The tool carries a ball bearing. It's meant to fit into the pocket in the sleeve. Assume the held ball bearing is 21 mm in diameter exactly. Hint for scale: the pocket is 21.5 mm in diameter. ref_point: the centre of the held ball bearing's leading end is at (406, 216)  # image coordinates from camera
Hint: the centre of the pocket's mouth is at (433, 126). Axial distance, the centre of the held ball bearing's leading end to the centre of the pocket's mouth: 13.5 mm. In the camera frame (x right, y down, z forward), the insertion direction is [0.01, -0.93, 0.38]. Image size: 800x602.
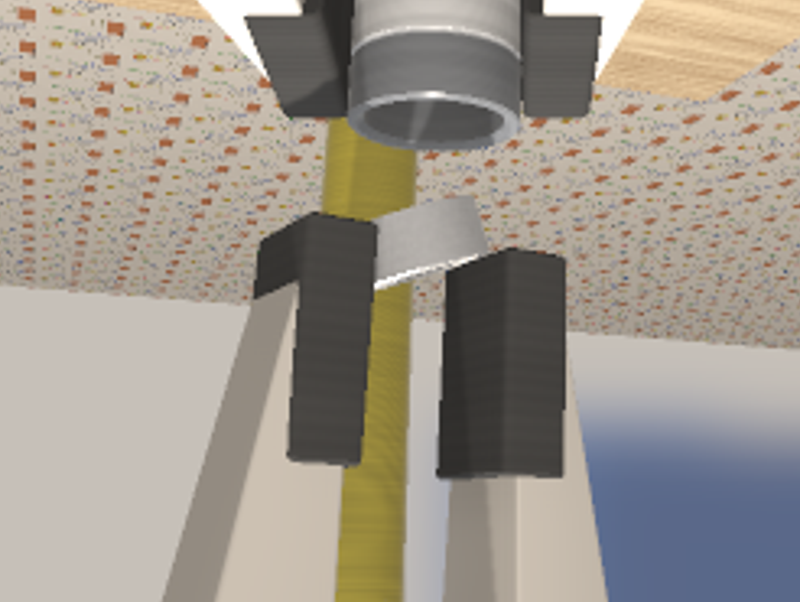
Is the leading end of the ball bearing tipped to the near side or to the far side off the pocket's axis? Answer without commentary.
near side
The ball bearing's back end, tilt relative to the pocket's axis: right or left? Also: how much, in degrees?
18.7 degrees right
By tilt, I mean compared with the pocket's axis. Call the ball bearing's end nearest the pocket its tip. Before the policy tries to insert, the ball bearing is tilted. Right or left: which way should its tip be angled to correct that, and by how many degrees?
Right, 18.7 degrees
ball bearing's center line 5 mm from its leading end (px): (415, 249)
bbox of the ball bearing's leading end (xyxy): [338, 194, 473, 238]
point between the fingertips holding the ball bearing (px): (414, 248)
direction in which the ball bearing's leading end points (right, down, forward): [-0.30, -0.93, 0.20]
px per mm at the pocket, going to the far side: 2.2
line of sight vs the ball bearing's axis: 84.1 degrees
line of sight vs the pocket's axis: 70.9 degrees
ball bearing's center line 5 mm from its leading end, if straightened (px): (404, 249)
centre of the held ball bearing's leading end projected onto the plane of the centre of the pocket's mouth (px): (410, 131)
